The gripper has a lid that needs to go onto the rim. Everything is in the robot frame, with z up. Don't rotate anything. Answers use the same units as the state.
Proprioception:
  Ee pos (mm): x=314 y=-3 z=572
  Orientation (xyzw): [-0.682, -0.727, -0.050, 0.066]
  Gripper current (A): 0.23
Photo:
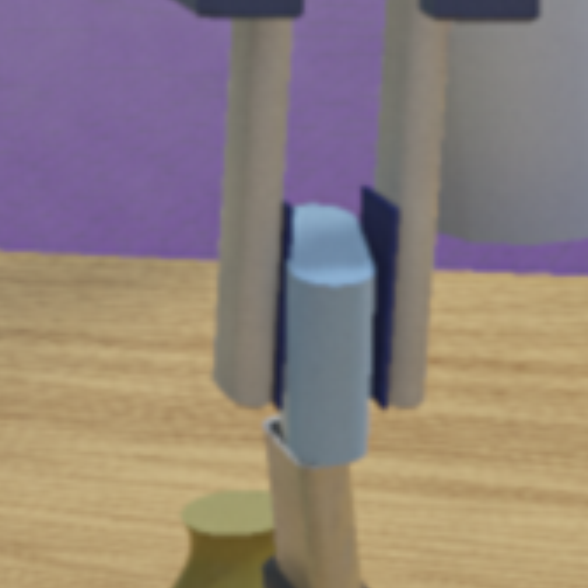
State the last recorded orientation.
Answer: [-0.682, -0.727, -0.050, 0.066]
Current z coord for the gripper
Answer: 572 mm
